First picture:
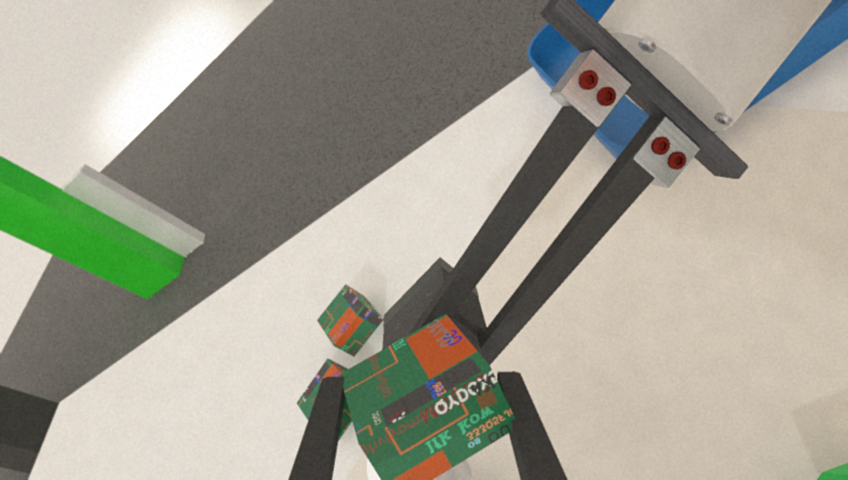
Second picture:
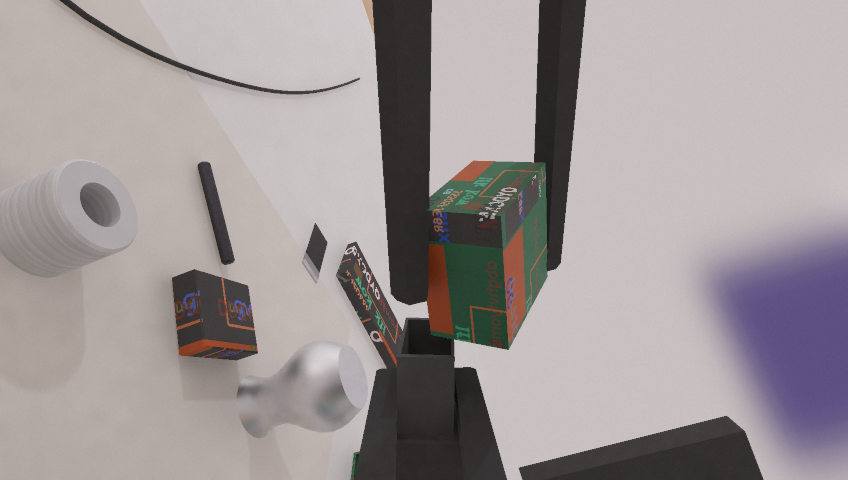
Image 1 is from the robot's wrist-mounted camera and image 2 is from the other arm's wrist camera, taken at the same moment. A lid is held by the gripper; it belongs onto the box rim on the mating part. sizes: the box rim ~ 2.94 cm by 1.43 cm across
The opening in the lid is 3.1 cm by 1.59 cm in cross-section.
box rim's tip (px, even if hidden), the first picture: (437, 388)
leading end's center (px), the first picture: (407, 369)
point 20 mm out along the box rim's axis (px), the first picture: (441, 431)
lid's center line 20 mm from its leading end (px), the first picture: (426, 405)
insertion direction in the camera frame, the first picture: [-0.03, -0.36, 0.93]
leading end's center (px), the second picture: (493, 304)
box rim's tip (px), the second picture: (427, 335)
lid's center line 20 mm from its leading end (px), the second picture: (488, 234)
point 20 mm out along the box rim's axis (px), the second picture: (428, 264)
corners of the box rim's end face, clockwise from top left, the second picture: (405, 317), (453, 318), (454, 358), (396, 356)
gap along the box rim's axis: 10.6 mm
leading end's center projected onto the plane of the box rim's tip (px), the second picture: (492, 343)
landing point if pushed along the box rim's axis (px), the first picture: (407, 349)

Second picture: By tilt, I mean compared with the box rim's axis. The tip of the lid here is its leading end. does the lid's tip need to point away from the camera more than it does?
no

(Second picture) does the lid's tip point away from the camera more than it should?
yes

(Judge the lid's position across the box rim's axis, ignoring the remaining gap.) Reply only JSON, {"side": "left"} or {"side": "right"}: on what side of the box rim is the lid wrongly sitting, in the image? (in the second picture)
{"side": "right"}

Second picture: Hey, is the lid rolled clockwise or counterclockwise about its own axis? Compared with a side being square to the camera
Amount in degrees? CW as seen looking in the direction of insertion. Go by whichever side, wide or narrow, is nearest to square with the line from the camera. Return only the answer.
22° clockwise

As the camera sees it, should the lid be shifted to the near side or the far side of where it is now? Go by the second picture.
the far side

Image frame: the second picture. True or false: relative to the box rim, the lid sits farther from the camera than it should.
False

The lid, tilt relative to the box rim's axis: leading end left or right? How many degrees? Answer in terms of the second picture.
6° right

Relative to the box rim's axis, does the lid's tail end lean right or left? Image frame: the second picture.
left

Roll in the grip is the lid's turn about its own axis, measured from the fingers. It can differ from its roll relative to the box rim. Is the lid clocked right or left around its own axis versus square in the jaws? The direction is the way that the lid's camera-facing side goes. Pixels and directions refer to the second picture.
right

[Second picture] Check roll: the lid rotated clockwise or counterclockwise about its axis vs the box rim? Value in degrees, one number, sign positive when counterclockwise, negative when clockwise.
-25

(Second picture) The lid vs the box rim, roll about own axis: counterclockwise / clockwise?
clockwise

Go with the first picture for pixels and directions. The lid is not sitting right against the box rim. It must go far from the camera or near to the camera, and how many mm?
Far from the camera, by 15.3 mm.

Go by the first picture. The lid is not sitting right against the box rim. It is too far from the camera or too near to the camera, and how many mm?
Too near to the camera, by 15.3 mm.
